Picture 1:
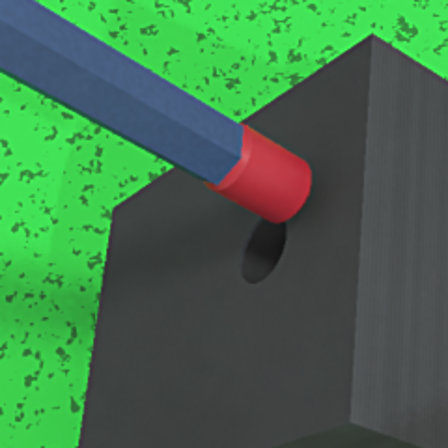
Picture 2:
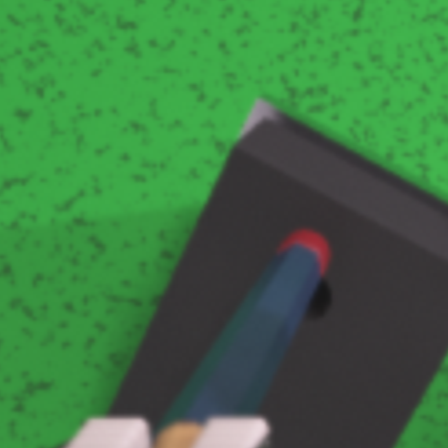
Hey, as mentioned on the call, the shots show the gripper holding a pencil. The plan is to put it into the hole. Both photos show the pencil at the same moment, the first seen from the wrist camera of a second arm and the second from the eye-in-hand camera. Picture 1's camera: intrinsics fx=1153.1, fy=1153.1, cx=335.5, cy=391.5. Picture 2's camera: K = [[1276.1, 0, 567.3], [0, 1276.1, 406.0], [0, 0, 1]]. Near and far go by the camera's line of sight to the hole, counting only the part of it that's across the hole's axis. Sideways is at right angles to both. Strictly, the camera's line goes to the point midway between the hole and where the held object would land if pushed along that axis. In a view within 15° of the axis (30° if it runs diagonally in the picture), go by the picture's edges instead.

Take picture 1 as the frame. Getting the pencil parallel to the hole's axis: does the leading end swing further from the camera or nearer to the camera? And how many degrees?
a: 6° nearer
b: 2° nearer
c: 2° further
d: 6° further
a
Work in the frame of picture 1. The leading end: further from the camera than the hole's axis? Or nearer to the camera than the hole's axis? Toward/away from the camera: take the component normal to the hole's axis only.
Nearer
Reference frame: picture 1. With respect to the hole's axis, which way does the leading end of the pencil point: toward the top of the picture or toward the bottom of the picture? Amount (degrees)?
3° down
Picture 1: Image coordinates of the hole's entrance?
(263, 247)
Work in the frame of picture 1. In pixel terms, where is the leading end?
(291, 193)
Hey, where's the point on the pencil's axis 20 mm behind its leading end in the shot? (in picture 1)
(171, 125)
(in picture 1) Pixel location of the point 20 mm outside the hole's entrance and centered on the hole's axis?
(135, 191)
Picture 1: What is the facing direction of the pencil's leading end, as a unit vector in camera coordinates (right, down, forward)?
[0.67, 0.28, 0.69]
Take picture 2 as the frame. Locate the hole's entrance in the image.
(305, 296)
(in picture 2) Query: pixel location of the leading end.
(306, 252)
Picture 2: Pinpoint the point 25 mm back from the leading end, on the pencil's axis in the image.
(289, 282)
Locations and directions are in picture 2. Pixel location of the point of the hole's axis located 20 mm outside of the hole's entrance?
(284, 331)
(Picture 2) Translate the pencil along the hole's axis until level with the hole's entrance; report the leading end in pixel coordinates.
(308, 248)
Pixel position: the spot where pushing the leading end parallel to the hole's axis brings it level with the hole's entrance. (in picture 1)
(307, 201)
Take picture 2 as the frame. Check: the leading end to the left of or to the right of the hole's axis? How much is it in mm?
1.4 mm right
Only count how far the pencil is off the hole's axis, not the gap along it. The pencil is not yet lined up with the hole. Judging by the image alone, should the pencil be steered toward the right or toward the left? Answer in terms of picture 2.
Toward the left
